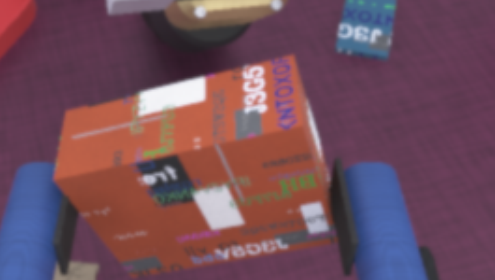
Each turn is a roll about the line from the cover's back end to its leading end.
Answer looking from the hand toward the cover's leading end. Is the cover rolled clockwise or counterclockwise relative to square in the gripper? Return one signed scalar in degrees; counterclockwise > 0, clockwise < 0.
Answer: 18
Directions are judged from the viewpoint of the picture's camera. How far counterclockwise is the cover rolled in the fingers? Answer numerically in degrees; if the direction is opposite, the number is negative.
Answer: 18
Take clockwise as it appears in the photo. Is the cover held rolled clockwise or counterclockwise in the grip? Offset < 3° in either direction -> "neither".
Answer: Counterclockwise
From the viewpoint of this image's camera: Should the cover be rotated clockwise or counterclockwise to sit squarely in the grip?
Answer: Clockwise
